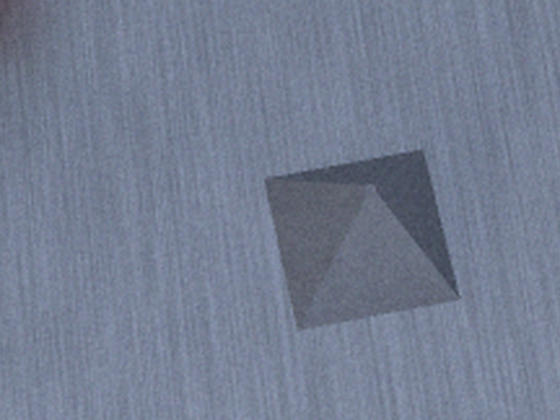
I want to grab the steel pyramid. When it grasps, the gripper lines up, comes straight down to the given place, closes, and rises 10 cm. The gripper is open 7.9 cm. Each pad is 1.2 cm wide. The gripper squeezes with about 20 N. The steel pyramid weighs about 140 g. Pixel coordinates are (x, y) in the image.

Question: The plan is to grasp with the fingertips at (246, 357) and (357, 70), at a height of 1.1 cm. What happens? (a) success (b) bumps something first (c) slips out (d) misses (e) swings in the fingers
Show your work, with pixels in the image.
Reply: Way in: clear.
The fingers overlap it by 1.0 cm from their tips.
They meet a corner or a slope.
That's too steep for friction to hold.
Answer: c
